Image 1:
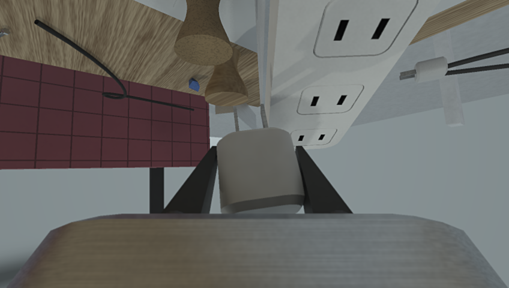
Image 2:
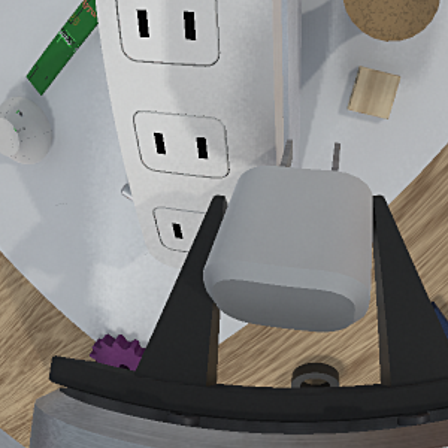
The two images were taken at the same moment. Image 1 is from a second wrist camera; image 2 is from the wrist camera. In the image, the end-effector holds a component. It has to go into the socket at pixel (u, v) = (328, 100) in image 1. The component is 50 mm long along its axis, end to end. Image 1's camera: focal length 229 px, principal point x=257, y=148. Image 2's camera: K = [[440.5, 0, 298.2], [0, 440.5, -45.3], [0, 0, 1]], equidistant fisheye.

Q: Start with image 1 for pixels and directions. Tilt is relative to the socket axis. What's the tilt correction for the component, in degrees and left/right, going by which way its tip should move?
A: 5.7° right

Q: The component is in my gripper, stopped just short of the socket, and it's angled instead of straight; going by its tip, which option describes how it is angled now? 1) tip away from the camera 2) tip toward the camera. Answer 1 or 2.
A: 1

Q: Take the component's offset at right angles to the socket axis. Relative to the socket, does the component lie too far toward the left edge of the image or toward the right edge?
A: It lies too far toward the left edge.

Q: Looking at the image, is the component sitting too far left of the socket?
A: Yes

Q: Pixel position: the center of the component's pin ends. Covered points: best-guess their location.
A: x=248, y=109

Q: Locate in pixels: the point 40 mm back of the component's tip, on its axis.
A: x=261, y=189

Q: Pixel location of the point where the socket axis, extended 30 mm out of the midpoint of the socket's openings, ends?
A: x=341, y=160

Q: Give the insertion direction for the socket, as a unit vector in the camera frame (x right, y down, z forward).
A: [-0.05, -0.90, 0.42]

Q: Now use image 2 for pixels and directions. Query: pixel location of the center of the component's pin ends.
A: x=313, y=149

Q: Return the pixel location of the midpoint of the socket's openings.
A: x=180, y=146

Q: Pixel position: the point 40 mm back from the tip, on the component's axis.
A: x=290, y=270

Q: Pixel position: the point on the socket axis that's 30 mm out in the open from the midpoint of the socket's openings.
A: x=145, y=216

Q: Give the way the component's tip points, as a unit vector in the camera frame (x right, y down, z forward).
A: [0.14, -0.26, 0.95]

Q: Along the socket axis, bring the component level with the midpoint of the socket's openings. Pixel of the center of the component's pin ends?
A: x=313, y=147

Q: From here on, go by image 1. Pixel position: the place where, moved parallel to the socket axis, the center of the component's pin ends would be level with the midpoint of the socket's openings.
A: x=248, y=107

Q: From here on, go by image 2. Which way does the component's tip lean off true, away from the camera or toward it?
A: Toward

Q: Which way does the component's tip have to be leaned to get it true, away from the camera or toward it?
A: Away
